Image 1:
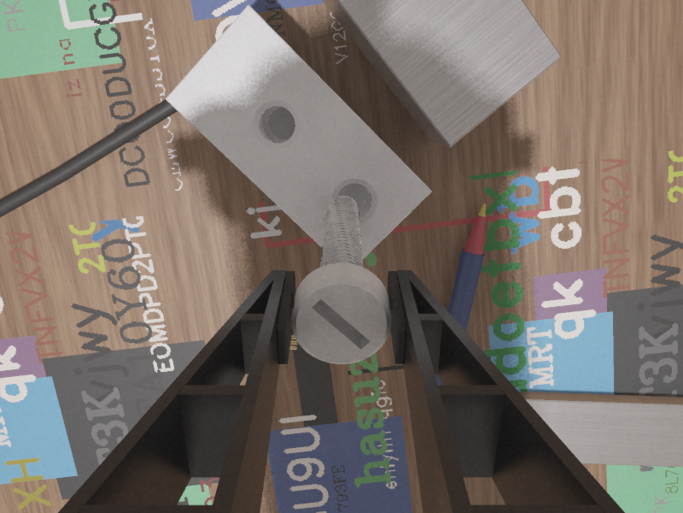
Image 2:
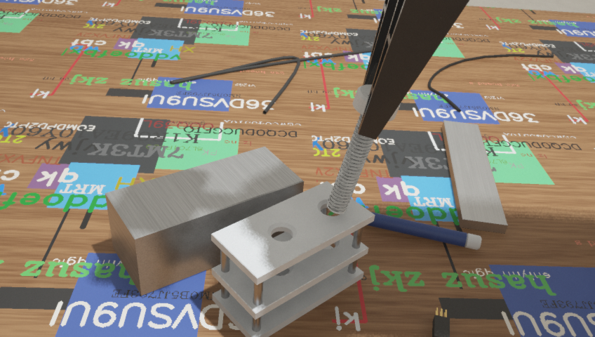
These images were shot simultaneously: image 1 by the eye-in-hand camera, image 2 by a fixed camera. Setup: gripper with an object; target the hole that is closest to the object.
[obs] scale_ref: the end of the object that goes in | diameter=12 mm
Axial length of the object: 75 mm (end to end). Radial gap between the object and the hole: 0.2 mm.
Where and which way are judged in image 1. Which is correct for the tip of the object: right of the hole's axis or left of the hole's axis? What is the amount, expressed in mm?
Left, 4 mm

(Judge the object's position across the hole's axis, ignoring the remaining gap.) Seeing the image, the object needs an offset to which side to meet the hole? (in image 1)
The right

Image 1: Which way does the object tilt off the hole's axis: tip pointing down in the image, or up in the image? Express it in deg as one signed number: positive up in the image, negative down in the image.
10

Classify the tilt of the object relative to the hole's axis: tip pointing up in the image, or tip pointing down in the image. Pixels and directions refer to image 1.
Up

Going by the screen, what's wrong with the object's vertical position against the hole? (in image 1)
It's low
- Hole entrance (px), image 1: (354, 201)
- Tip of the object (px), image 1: (342, 211)
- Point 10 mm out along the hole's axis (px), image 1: (355, 206)
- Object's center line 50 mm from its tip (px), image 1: (341, 275)
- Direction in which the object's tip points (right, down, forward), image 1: [0.00, -0.41, 0.91]
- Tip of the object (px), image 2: (336, 207)
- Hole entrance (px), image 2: (331, 207)
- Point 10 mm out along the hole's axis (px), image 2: (332, 193)
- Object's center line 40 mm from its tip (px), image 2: (357, 151)
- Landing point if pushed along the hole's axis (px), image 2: (335, 212)
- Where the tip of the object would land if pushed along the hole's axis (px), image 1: (342, 209)

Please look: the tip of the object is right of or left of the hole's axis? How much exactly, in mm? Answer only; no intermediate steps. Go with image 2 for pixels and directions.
Right, 3 mm

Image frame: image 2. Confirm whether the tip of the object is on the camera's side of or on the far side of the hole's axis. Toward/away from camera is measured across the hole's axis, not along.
Camera's side
